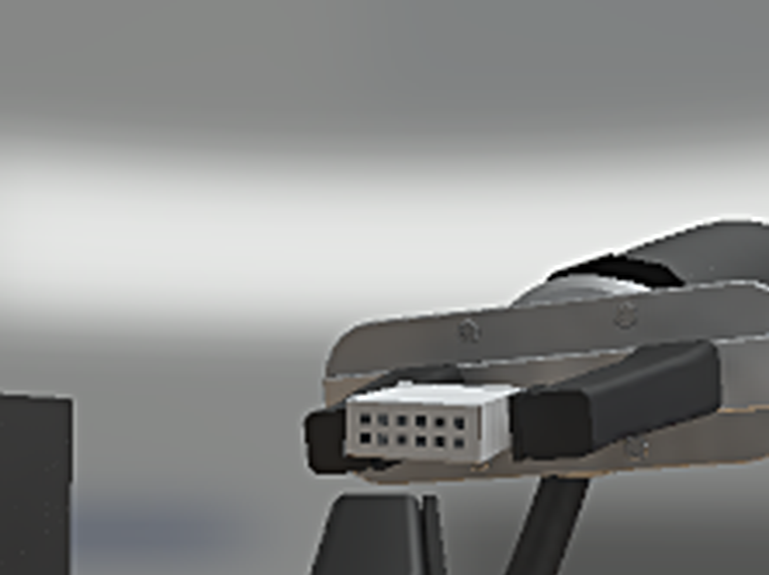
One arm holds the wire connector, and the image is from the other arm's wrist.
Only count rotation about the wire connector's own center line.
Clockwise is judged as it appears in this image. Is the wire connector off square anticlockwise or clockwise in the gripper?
Clockwise
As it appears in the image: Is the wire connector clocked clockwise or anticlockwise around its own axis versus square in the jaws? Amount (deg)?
Clockwise, 6.9 degrees
